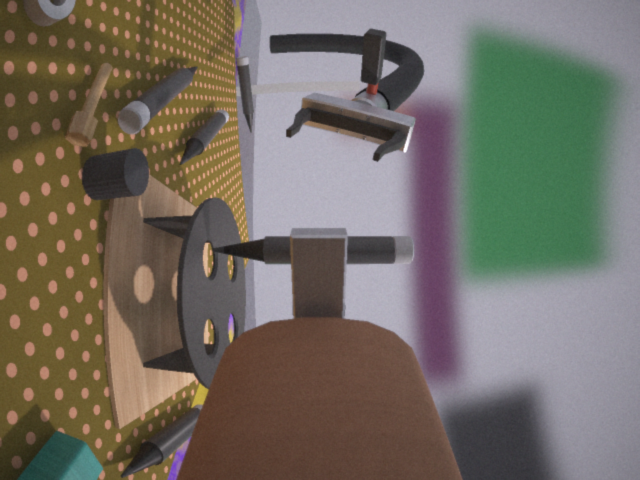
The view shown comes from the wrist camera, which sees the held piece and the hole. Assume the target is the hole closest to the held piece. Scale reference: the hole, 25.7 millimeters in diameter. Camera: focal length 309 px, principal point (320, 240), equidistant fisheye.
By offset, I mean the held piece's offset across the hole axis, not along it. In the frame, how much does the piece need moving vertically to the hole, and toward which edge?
6.0 mm, toward the bottom edge
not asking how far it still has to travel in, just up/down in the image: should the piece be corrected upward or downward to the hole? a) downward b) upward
a
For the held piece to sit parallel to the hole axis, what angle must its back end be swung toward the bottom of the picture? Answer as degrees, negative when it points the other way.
-1
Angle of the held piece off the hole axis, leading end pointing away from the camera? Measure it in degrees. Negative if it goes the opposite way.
0
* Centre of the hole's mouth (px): (211, 258)
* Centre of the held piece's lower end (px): (212, 249)
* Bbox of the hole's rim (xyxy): [204, 239, 217, 277]
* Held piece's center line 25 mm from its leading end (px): (247, 250)
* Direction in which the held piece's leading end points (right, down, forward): [-1.00, 0.00, 0.00]
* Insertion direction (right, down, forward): [-1.00, 0.02, 0.00]
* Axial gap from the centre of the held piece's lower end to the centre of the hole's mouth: 1.7 mm
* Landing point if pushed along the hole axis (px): (209, 249)
